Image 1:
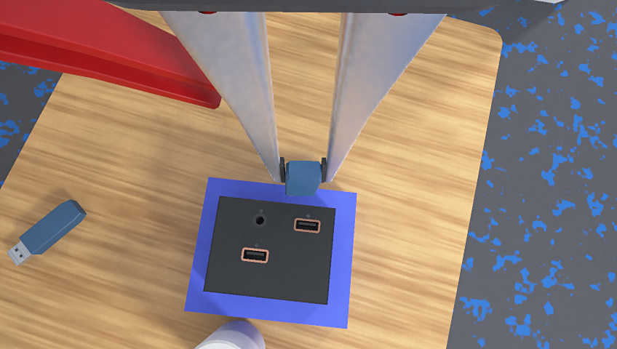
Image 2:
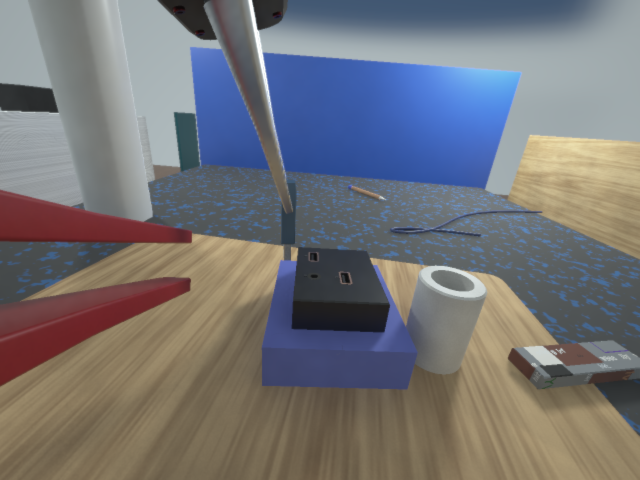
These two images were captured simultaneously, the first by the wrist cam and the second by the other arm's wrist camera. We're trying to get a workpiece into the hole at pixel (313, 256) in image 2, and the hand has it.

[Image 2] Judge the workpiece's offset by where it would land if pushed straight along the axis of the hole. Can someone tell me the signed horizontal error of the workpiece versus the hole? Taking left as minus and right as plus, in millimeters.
-18.1 mm

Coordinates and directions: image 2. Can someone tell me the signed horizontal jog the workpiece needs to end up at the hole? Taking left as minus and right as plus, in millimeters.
+18.1 mm

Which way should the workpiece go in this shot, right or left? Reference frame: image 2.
It should go right.

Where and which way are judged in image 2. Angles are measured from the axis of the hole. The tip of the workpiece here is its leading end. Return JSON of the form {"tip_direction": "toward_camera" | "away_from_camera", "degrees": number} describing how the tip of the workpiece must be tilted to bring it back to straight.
{"tip_direction": "away_from_camera", "degrees": 3.2}

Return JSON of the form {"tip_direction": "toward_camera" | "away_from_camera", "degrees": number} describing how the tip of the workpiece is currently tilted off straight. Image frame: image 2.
{"tip_direction": "toward_camera", "degrees": 3.2}

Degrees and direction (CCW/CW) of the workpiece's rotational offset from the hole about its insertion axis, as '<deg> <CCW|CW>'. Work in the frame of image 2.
6.1 CCW

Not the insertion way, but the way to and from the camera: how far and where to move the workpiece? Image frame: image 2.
6.4 mm farther from the camera

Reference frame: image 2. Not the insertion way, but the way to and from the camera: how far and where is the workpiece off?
6.4 mm too close to the camera

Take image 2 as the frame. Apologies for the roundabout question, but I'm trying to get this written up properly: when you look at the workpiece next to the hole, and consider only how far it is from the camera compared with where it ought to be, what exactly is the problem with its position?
It's too close to the camera
